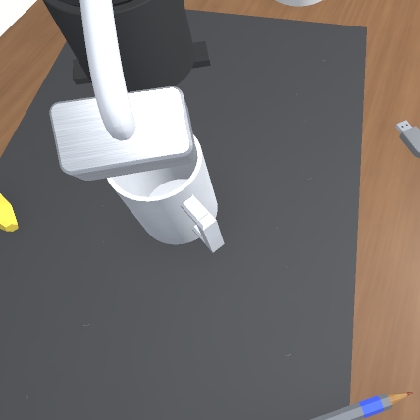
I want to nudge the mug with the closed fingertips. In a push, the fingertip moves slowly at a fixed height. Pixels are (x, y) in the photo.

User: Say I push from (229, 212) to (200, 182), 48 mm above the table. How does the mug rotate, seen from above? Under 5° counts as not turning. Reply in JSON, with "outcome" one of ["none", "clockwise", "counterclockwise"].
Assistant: {"outcome": "counterclockwise"}
